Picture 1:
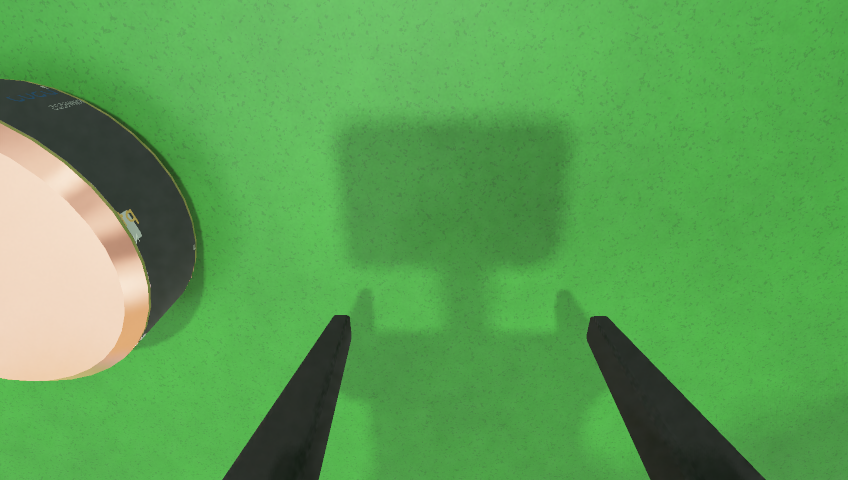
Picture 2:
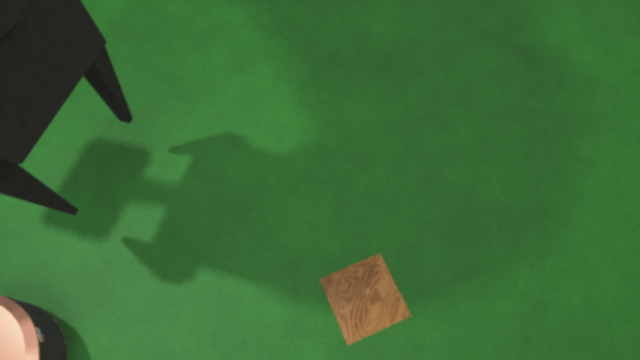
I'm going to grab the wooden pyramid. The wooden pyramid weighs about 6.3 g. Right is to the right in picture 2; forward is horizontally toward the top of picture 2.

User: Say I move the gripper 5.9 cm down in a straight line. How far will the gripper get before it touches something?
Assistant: About 3.8 cm
